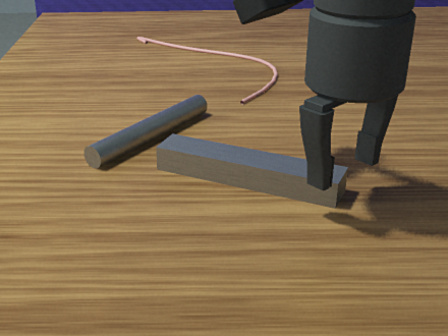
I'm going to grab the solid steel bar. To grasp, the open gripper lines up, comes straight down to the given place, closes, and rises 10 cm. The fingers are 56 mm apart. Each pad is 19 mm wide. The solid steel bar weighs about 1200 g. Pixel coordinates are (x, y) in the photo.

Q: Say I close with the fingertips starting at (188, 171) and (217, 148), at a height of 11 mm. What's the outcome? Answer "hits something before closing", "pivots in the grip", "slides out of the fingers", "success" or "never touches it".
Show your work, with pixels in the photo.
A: Way in: clear.
The fingers overlap it by 13 mm from their tips.
Width at the pads: 36 mm
Once gripped, the pads press on it head-on.
Weight: about 1200 g
Center of mass: (248, 168), 48 mm horizontally from the middle of where it's gripped
That's more twist than the pads can resist.
Answer: pivots in the grip
